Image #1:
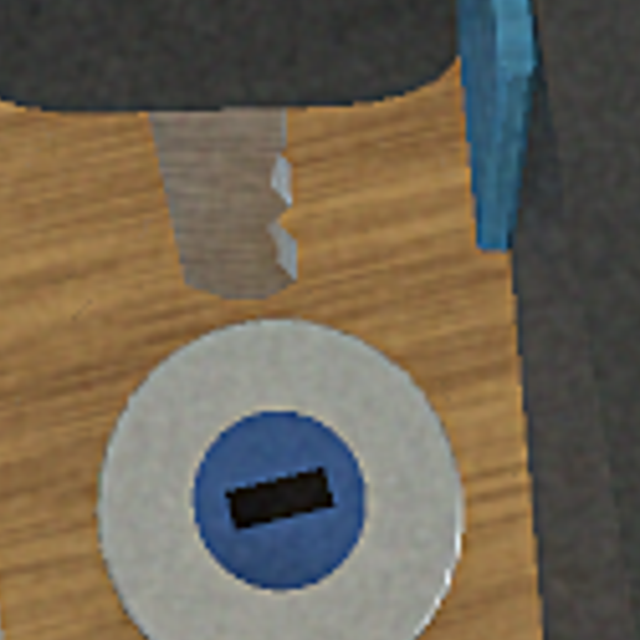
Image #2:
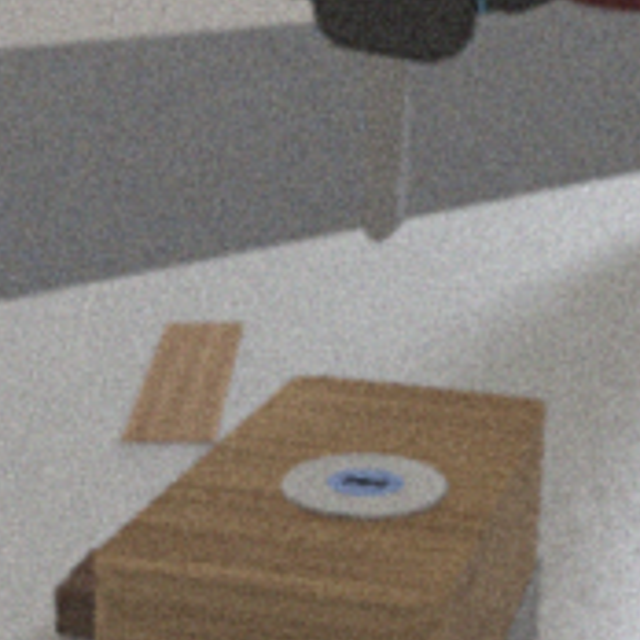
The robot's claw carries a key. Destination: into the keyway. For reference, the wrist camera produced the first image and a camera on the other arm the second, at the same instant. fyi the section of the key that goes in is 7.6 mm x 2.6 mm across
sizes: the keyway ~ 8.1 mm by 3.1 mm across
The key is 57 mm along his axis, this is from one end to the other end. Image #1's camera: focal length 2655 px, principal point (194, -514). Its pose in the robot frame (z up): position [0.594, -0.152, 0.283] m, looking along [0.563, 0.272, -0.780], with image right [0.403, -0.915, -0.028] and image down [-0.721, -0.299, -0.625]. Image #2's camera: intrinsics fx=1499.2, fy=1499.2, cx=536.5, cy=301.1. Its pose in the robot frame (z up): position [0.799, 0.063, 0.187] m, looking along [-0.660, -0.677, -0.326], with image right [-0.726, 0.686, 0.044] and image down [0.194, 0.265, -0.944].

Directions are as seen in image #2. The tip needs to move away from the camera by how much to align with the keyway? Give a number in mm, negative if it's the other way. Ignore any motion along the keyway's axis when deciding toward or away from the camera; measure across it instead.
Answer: 4.6
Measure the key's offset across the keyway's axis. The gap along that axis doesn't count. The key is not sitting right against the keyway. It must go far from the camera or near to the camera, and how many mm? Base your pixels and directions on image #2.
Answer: Far from the camera, by 4.6 mm.
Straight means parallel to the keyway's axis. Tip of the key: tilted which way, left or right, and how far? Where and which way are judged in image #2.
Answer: 2° to the left
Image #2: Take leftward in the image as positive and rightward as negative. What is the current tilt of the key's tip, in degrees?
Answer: 2°
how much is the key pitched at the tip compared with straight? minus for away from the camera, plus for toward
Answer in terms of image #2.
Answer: -5°
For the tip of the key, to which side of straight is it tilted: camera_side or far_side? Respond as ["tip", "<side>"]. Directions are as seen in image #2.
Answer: ["tip", "far_side"]
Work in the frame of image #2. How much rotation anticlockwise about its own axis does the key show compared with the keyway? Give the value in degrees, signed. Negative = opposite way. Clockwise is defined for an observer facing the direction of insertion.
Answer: -13
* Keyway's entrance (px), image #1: (279, 499)
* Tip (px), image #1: (246, 280)
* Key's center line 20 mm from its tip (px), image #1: (226, 155)
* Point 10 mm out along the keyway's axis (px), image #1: (282, 467)
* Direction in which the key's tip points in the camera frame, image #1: [0.08, 0.61, 0.79]
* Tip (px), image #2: (378, 239)
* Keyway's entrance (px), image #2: (365, 482)
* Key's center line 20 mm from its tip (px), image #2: (385, 119)
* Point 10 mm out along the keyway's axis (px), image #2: (367, 427)
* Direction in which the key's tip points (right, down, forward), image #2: [-0.09, 0.94, 0.33]
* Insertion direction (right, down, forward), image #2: [-0.06, 0.97, 0.24]
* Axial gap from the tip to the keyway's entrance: 44.0 mm
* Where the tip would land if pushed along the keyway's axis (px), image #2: (370, 492)
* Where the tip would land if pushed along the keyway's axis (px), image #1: (242, 450)
